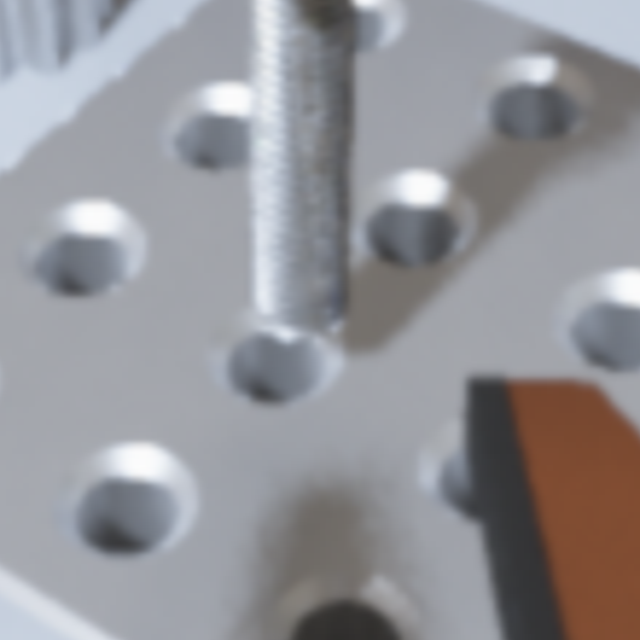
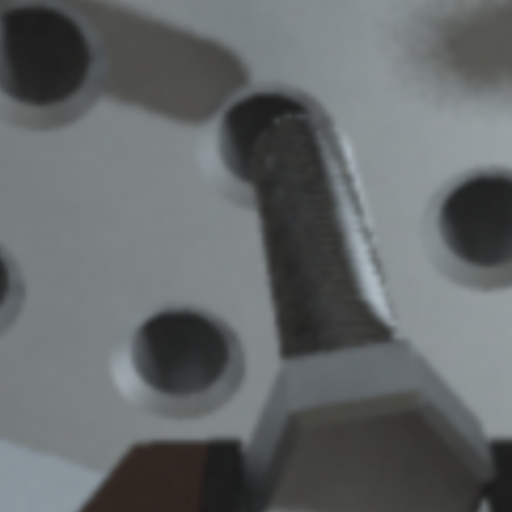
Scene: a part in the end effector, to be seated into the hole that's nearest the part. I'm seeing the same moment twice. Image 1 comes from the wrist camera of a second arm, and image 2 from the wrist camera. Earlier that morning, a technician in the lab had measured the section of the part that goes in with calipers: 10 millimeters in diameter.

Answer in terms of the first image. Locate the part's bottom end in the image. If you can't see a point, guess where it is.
(301, 305)

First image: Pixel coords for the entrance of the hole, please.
(275, 354)

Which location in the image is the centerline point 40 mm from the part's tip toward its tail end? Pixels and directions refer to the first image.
(303, 33)

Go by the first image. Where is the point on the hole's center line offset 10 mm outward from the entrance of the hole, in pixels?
(271, 289)

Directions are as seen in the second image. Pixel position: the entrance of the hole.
(268, 148)

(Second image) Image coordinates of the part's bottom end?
(300, 159)

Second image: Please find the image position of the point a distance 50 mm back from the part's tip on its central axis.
(350, 393)

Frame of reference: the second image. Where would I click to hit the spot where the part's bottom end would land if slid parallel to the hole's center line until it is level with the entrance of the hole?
(302, 110)

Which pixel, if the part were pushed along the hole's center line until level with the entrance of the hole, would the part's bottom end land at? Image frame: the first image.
(305, 385)

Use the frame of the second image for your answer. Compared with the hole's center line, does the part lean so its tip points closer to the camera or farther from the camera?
Farther

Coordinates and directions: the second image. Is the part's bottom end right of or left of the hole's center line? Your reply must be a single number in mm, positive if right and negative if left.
+3.4

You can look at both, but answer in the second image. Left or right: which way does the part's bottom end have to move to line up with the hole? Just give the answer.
Left

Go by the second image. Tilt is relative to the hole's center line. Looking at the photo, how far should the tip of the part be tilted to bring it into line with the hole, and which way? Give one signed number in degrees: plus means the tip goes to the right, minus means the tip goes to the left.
5°

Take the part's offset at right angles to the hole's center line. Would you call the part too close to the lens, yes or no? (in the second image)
Yes

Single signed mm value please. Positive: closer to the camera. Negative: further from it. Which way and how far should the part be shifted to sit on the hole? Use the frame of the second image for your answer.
-4.5

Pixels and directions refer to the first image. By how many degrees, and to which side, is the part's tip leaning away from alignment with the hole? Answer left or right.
2 degrees, left

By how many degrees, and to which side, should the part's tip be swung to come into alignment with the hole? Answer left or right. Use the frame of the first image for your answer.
2 degrees, right
